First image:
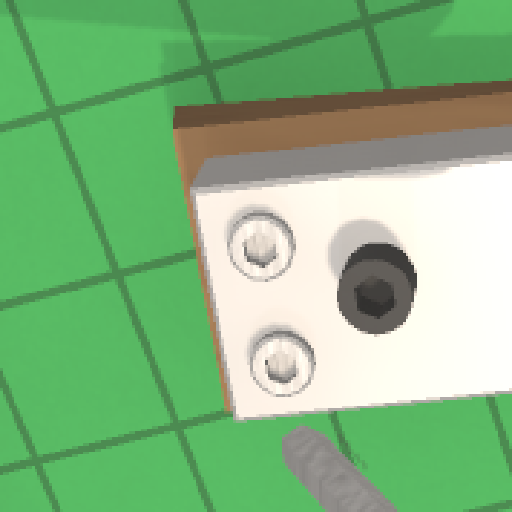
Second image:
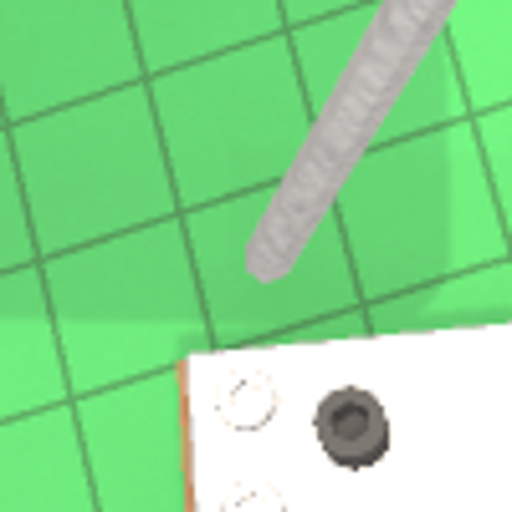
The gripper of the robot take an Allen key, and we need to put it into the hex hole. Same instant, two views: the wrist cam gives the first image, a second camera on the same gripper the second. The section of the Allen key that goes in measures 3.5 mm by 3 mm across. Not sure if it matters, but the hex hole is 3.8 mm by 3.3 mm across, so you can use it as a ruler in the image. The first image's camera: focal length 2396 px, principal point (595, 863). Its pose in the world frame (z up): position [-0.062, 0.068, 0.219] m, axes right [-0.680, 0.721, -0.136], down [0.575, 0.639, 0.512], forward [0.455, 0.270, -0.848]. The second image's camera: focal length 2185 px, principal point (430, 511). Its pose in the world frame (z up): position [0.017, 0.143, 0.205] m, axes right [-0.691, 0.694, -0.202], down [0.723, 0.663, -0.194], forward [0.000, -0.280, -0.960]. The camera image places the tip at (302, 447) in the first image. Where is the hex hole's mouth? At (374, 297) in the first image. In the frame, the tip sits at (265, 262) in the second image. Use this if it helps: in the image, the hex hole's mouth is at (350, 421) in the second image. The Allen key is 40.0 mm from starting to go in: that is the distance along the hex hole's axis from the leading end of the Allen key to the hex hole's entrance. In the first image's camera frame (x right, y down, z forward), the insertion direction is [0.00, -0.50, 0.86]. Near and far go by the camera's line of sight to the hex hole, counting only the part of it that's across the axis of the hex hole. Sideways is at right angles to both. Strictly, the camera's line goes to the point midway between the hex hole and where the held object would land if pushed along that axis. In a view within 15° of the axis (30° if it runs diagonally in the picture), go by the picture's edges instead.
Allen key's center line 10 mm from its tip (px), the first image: (338, 486)
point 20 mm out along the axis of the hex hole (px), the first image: (353, 373)
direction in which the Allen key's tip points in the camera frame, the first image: [-0.35, -0.41, 0.84]
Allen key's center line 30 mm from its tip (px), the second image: (377, 72)
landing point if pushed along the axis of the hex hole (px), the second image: (330, 406)
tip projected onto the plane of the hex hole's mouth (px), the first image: (353, 281)
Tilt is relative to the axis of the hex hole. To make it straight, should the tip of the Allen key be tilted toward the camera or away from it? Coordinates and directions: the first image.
The tip should be tilted 11° toward the camera.
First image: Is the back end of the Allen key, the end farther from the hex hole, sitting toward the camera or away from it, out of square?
Toward the camera
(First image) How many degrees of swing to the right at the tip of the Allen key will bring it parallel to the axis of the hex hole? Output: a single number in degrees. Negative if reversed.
18
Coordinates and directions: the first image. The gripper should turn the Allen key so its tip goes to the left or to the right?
So the tip goes to the right.
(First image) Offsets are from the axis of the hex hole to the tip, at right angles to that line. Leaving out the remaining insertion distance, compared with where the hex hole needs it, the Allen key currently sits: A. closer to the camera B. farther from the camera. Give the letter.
A
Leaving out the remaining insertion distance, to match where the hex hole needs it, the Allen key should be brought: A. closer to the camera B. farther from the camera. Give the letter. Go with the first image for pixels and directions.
B
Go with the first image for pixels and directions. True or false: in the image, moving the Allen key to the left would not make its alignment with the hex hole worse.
False
